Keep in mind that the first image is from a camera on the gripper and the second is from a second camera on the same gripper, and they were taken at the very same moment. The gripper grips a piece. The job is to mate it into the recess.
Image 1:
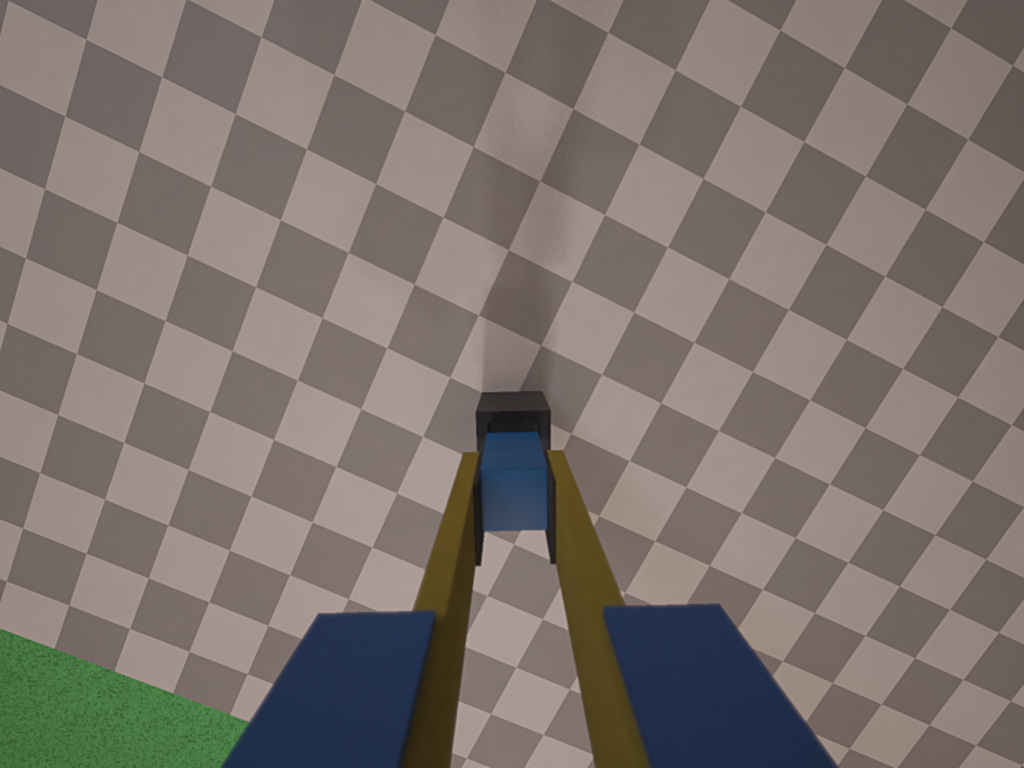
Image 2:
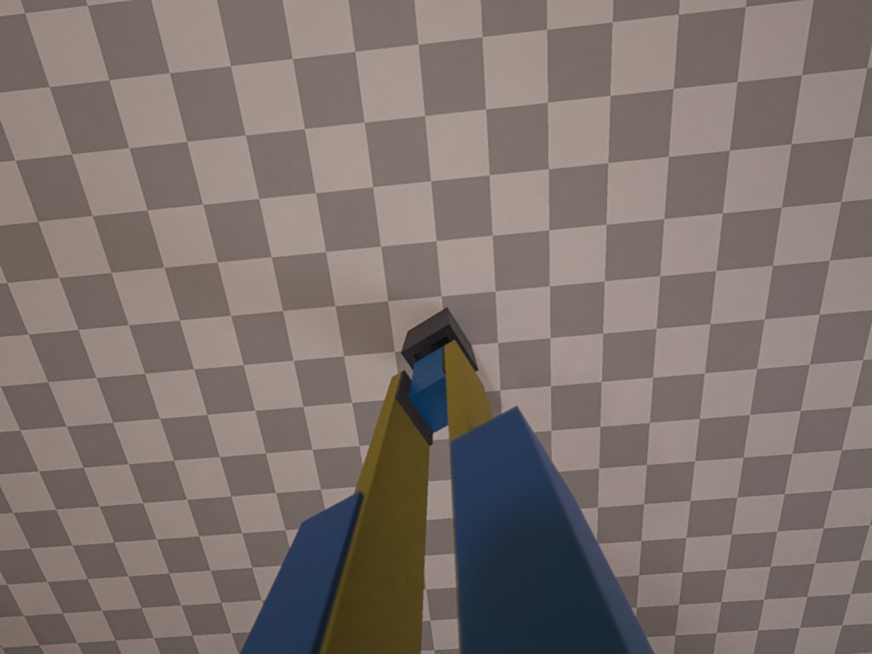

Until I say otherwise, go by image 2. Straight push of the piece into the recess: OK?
Yes. It's lined up and straight, so push it straight in.
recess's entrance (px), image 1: (513,447)
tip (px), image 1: (512,456)
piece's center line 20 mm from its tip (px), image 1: (513,481)
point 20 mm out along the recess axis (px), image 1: (514,468)
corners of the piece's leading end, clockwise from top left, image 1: (486,432), (537,431), (538,479), (488,481)
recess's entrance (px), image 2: (439,361)
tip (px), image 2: (440,368)
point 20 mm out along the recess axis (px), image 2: (440,379)
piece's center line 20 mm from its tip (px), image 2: (441,389)
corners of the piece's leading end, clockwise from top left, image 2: (414,363), (447,343), (467,374), (434,392)
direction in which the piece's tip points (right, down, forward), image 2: [0.01, -0.26, 0.97]
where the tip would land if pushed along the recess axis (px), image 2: (440,360)
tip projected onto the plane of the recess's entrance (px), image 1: (512,447)
